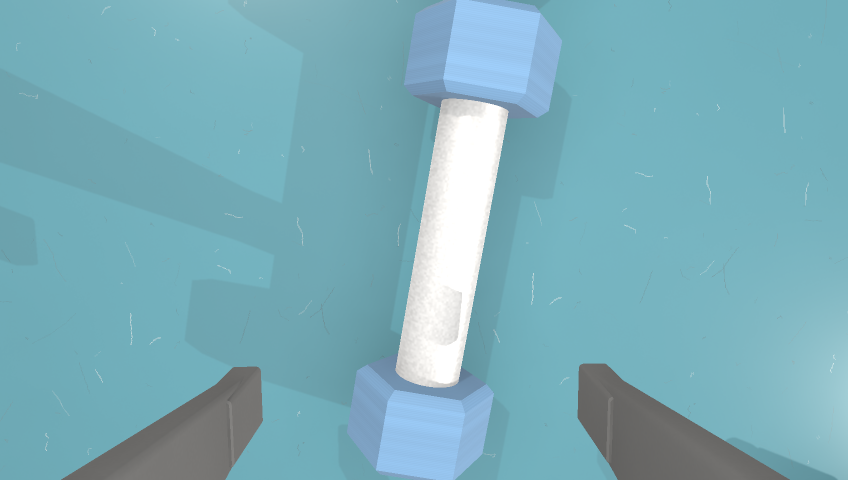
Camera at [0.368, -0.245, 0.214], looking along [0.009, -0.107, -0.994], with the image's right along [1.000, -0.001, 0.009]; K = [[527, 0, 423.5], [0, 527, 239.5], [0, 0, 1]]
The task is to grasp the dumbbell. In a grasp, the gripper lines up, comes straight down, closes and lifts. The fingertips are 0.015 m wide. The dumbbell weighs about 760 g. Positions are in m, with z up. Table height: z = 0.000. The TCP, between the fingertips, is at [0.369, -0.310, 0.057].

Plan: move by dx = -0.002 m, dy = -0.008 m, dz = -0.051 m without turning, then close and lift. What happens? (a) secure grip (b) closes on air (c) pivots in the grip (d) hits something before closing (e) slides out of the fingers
c

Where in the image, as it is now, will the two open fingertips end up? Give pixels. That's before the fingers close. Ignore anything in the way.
[295, 364] and [535, 362]

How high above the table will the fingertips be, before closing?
0.005 m
